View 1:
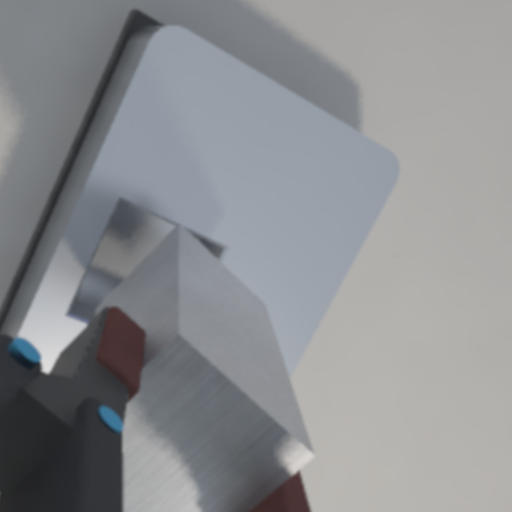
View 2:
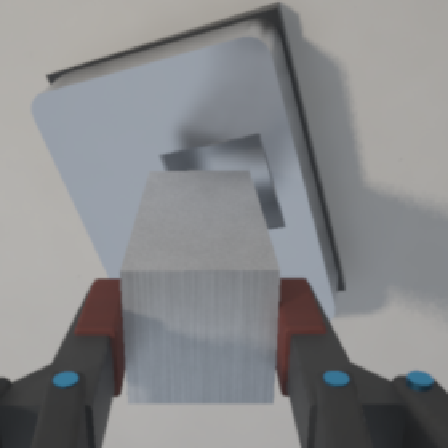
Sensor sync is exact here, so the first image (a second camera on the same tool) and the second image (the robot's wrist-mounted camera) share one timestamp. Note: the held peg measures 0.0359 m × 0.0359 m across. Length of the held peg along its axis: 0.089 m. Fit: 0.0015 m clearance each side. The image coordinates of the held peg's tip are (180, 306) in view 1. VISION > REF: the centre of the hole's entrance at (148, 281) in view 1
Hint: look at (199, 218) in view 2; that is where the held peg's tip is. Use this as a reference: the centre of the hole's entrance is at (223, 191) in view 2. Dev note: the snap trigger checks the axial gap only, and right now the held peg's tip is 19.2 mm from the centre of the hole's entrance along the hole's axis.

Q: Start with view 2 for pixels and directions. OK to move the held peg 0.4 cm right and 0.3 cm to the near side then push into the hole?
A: Not yet. Swing the held peg's tail end 7.8 degrees left and 16.1 degrees to the far side, pivoting on its tip. Roll it 16.5 degrees counterclockwise, as seen from its tail end. Then make that move, and slide it straight in.
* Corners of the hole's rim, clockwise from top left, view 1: (120, 200), (225, 249), (173, 353), (68, 313)
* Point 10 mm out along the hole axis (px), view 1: (157, 290)
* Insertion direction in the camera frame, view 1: [-0.30, -0.37, 0.88]
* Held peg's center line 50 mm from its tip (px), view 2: (200, 272)
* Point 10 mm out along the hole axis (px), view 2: (218, 203)
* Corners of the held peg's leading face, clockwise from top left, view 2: (149, 171), (249, 170), (246, 262), (153, 262)
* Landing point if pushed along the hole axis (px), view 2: (210, 193)
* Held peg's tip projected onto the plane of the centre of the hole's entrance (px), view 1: (162, 287)
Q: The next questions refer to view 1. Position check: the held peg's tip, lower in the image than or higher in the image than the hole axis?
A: Lower
